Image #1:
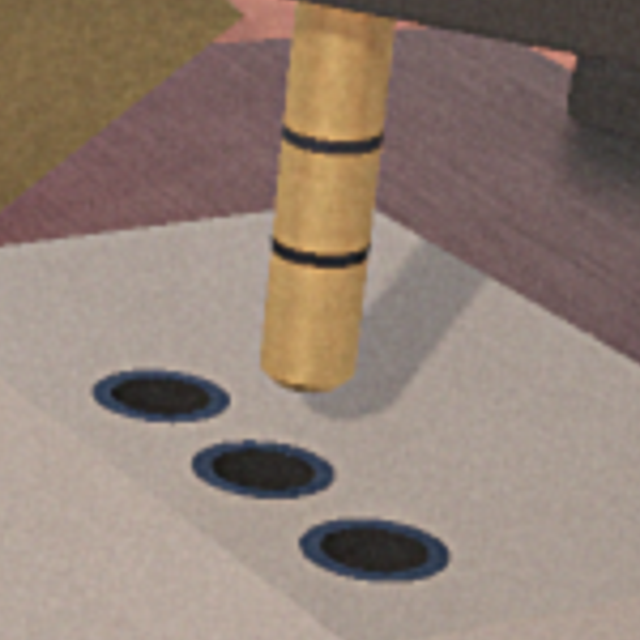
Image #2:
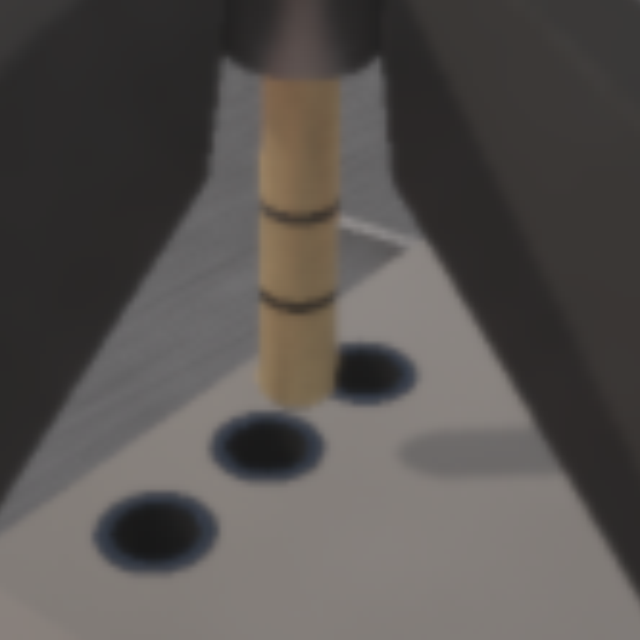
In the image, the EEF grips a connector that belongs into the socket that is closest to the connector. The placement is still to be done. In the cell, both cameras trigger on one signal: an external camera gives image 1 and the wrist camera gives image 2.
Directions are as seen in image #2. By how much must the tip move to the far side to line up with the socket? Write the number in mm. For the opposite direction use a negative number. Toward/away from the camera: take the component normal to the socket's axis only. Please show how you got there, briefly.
Image #2: tip at [296, 393], socket at [267, 446]
Image #1: tip at [305, 380], socket at [263, 469]
Let g be the gap along the axis, d the offset away from image #2's camera, and s the offset to the right in image #2
s ≈ 2.4 mm
In image #2 it looks 3.9 mm out along the axis: 0.82 g + 0.57 d = 3.9
In image #1 it looks 2.2 mm across the axis (right is positive): -0.95 d + 0.3 s = 2.2
Solving: g = 5.8 mm, d = -1.6 mm
Answer: 1.6

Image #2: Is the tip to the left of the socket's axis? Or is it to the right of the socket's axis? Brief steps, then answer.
Tip at [296, 393], socket at [267, 446]
Gap along the axis ≈ 5.9 mm
Pushed straight in, it lands at [295, 458]
Its miss has a component of 28.5 px right
Scale that way ≈ 12.11 px/mm
Offset = 28.5 / 12.11 = 2.4 mm
Answer: Right

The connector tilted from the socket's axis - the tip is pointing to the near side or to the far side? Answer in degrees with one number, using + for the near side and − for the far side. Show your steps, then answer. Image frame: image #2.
Tip at [296, 393]
30 mm back along its center line: [302, 47]
If it were straight, that would be at [302, 47]
The difference has a component of 0.0 px to the far side
At about 5.15 px/mm, that's 0.0 / 5.15 = 0.0 mm
Its tail end leans asin(0.0 / 30) = 0° that way
Answer: 0
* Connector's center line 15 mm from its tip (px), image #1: [329, 162]
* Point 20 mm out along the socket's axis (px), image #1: [293, 181]
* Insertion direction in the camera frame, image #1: [-0.04, 0.87, 0.49]
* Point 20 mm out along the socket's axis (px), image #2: [270, 223]
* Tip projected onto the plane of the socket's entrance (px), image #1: [297, 462]

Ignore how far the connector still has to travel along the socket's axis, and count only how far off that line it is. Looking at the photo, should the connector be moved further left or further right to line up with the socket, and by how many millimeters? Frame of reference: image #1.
Further left, 2.2 mm
